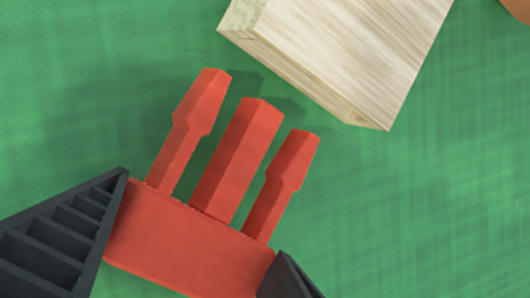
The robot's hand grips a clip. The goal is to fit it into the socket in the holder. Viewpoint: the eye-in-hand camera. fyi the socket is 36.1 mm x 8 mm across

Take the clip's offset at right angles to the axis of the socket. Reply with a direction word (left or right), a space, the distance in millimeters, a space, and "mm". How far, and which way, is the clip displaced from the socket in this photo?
left 6 mm

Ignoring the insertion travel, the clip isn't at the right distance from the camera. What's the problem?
It's too far from the camera.

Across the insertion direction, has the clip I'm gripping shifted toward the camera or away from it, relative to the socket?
It has shifted away from the camera.

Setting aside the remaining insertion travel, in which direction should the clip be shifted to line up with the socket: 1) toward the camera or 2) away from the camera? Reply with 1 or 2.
1
